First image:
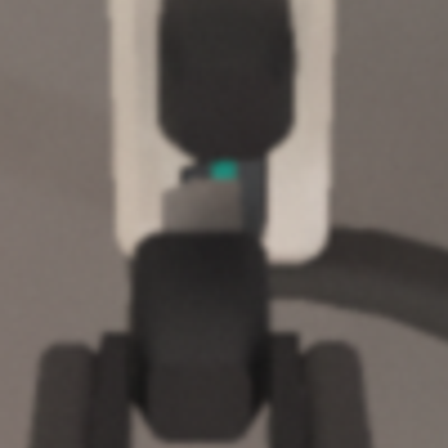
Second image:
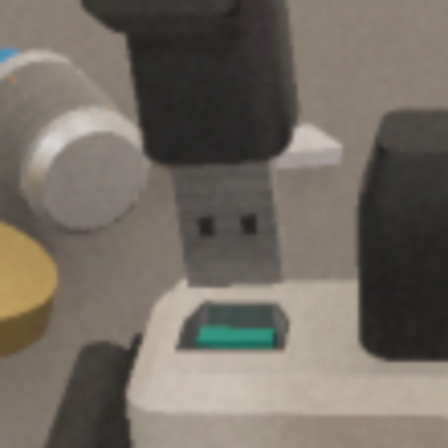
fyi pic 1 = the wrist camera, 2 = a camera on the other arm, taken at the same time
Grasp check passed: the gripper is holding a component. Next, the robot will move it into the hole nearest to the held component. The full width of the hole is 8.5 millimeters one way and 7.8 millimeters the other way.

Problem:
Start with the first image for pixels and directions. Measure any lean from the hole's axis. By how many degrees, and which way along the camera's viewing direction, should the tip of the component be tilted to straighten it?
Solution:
4° away from the camera

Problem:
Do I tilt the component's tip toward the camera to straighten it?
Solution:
No.

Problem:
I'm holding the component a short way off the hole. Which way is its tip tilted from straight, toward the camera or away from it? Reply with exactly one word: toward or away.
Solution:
toward

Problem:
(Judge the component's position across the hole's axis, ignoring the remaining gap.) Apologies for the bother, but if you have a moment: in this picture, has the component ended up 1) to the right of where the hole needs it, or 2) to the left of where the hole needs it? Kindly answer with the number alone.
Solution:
2

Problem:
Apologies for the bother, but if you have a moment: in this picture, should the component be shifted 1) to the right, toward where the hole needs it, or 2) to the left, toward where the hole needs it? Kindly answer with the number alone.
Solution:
1

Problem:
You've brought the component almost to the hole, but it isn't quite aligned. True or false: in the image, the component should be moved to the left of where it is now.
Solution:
False
